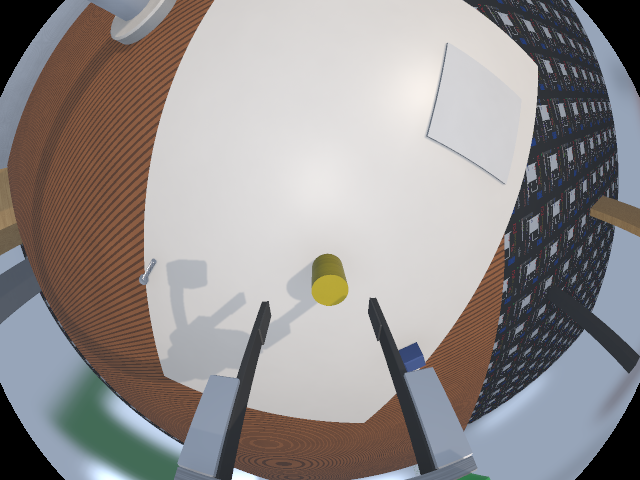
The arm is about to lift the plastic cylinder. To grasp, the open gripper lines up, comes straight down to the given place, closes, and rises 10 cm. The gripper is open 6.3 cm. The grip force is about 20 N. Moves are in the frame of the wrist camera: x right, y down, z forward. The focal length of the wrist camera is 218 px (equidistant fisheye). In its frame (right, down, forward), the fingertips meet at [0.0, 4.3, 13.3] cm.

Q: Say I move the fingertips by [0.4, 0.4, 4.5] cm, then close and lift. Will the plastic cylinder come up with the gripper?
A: No.

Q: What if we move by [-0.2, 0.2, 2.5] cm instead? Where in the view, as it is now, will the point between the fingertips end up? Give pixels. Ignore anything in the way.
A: [316, 300]

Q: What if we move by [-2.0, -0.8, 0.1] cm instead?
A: [287, 295]

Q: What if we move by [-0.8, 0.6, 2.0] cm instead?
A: [308, 307]

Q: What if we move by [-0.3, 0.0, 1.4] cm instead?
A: [315, 301]
